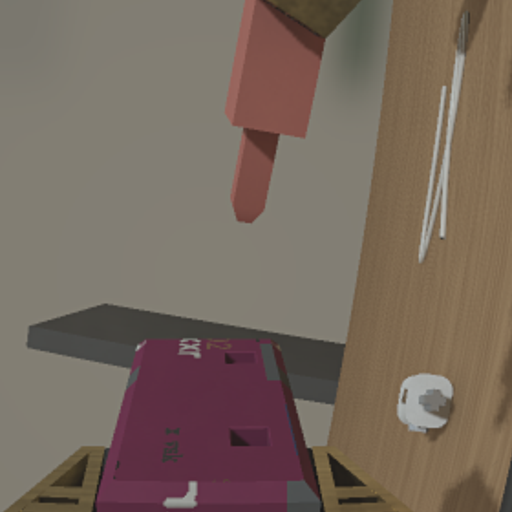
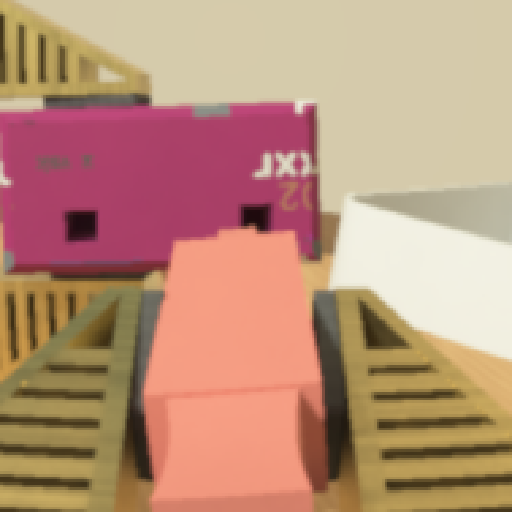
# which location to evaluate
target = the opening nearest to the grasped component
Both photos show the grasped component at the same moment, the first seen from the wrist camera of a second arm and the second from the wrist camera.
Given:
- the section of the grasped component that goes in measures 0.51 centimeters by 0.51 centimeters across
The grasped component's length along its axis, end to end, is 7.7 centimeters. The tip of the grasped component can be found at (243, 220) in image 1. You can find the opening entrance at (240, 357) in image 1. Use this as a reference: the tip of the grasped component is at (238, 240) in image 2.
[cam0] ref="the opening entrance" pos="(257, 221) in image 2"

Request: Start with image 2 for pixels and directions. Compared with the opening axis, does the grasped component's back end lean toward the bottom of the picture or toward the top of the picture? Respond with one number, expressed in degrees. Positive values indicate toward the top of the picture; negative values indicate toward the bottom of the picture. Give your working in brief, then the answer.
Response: Tip at (238, 240)
50 mm back along its center line: (237, 395)
If it were straight, that would be at (285, 306)
The difference has a component of 90.0 px toward the bottom of the picture
At about 10.24 px/mm, that's 90.0 / 10.24 = 8.8 mm
Its back end leans asin(8.8 / 50) = 10° that way, so its tip points toward the top of the picture
Final answer: -10
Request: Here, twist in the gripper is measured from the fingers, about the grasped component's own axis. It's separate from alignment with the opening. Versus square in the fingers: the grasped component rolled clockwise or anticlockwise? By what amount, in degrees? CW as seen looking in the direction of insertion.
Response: 5 deg anticlockwise
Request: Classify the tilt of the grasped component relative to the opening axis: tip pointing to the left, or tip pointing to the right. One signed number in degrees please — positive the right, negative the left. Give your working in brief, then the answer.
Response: Tip at (238, 240)
50 mm back along its center line: (237, 395)
If it were straight, that would be at (285, 306)
The difference has a component of 46.4 px to the left
At about 10.58 px/mm, that's 46.4 / 10.58 = 4.4 mm
Its back end leans asin(4.4 / 50) = 5° that way, so its tip points to the right
Final answer: 5
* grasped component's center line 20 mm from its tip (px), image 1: (267, 99)
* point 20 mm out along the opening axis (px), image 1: (242, 249)
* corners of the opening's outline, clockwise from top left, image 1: (225, 351), (254, 351), (256, 362), (226, 362)
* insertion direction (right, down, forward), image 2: [-0.08, 0.08, 0.99]
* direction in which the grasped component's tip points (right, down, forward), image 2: [0.01, -0.10, 0.99]
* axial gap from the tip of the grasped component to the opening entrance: 26.1 mm
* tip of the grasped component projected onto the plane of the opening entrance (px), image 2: (225, 221)
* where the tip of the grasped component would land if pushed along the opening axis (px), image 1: (241, 369)
